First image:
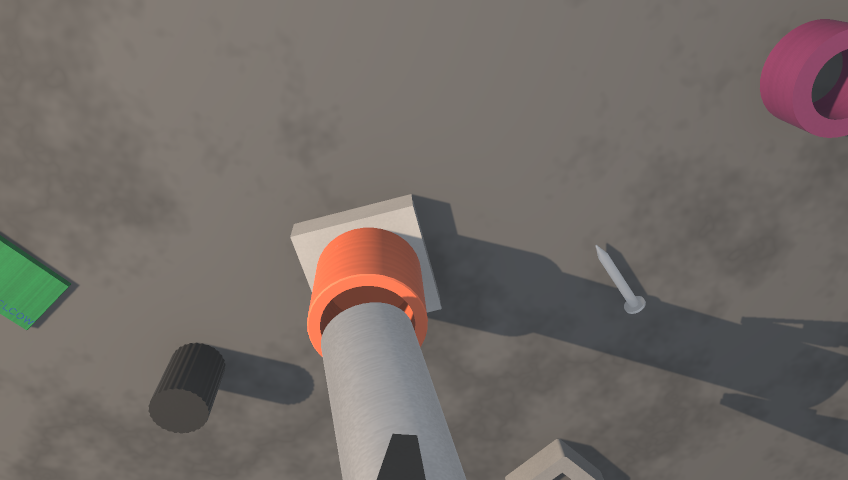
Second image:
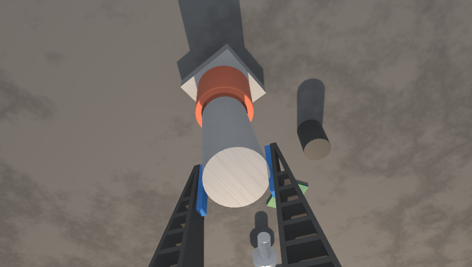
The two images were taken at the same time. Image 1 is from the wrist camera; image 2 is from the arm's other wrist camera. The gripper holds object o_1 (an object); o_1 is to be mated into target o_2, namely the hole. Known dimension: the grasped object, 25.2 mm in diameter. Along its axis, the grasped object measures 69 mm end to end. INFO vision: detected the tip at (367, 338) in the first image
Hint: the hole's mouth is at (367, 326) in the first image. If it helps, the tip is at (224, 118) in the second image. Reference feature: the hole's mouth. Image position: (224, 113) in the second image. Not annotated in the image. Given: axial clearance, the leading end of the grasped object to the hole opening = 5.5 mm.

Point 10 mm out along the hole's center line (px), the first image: (367, 348)
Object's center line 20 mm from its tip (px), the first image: (382, 394)
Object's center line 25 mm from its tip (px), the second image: (227, 134)
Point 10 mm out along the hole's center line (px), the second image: (224, 122)
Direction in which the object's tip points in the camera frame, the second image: [-0.10, -0.35, 0.93]
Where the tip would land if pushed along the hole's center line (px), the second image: (224, 113)
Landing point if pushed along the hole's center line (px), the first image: (367, 326)
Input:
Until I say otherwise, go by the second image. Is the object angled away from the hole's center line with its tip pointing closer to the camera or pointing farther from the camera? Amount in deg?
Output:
13° farther
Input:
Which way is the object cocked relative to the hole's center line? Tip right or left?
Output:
Left
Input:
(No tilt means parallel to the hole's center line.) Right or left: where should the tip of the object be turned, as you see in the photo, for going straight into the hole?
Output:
right
